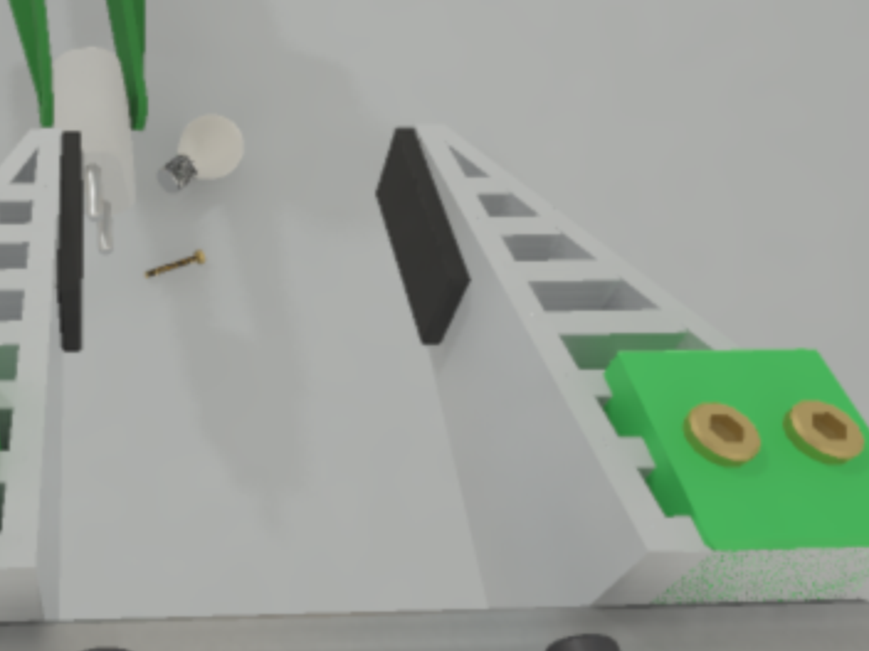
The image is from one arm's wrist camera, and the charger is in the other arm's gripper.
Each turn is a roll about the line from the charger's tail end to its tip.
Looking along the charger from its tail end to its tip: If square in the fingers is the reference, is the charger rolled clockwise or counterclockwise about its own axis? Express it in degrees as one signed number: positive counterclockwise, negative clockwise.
-18

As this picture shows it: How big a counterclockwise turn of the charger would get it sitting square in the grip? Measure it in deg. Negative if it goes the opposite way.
-18

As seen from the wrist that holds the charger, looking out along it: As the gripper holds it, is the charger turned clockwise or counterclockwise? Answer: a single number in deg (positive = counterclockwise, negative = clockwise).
-18
